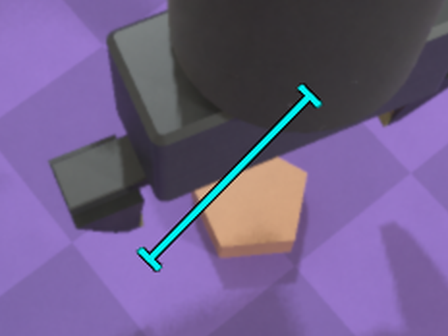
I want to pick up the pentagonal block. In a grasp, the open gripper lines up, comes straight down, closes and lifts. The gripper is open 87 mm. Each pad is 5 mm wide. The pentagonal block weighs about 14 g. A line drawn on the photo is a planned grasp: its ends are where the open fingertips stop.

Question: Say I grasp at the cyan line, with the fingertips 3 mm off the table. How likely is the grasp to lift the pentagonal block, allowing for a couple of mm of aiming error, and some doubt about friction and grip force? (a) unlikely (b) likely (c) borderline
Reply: b
